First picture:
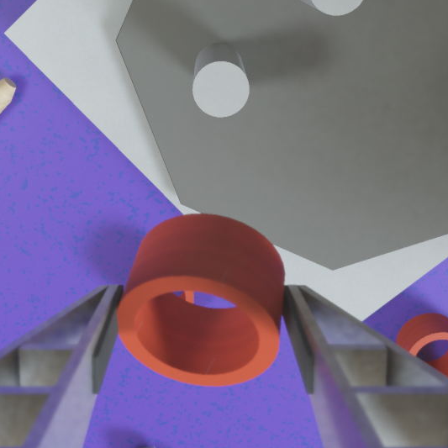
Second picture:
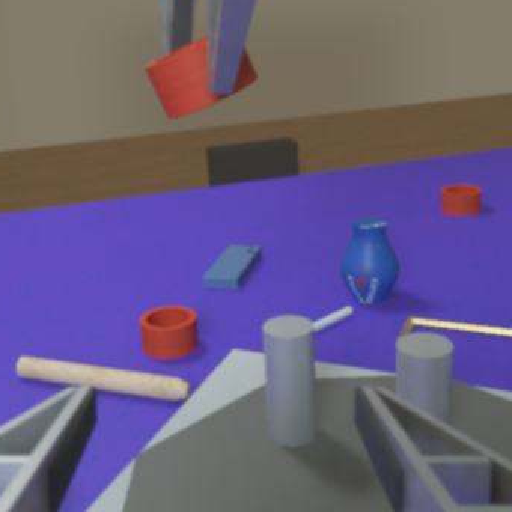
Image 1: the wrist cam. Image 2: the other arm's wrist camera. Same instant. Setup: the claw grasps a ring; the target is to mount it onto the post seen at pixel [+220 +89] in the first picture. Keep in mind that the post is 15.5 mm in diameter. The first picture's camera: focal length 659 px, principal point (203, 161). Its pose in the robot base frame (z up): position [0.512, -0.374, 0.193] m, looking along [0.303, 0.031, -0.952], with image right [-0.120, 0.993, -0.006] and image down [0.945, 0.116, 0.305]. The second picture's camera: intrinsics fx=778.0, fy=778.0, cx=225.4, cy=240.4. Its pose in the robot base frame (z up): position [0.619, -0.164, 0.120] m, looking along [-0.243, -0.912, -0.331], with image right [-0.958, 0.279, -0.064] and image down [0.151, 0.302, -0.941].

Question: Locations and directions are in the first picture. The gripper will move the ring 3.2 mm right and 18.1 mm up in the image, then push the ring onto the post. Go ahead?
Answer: No. Tilt the ring's back end 9 degrees right and 18 degrees up in the image, pivoting on its leading end. Then make that move, and slide it straight on.
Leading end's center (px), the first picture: (210, 269)
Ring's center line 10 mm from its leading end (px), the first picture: (201, 312)
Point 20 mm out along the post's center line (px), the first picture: (222, 106)
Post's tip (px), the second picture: (288, 326)
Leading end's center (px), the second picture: (212, 98)
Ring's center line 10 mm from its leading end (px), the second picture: (197, 63)
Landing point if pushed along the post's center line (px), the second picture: (229, 335)
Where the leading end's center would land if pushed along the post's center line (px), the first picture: (209, 152)
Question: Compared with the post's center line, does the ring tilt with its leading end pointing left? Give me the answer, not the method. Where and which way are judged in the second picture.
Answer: No
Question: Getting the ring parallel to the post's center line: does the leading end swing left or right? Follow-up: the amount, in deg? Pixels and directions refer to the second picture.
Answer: Left, 21 degrees
